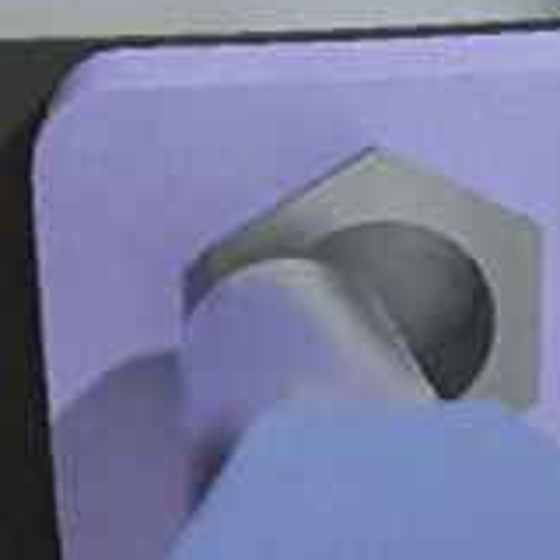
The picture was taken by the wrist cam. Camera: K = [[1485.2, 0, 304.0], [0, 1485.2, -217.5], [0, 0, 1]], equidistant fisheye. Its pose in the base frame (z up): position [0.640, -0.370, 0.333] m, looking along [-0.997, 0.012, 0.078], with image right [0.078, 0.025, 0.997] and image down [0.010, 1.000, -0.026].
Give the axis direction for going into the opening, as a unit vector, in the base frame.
[-1.00, 0.00, 0.00]

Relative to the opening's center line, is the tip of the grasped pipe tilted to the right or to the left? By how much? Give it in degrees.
left, 2 degrees

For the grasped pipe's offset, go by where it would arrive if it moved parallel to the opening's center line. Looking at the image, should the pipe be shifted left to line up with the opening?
No

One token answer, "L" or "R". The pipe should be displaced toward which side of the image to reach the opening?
R

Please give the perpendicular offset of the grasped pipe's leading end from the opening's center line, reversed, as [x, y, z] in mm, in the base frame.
[0.0, -0.7, 12.5]

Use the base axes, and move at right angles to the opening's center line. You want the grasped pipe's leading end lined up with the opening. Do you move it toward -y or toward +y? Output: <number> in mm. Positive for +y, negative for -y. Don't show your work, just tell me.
-0.7

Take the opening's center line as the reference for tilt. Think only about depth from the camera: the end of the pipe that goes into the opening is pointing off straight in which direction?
Away from the camera
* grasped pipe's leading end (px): x=288, y=365
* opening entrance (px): x=380, y=329
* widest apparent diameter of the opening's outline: 233 px
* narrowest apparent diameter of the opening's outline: 209 px
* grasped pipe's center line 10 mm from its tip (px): x=295, y=389
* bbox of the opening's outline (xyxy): [264, 220, 494, 432]
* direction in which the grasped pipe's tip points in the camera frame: [-0.09, 0.09, 0.99]
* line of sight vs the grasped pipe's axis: 18 degrees
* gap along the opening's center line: 8.5 mm
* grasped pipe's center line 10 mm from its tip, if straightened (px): x=294, y=397
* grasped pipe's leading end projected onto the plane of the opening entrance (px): x=283, y=339
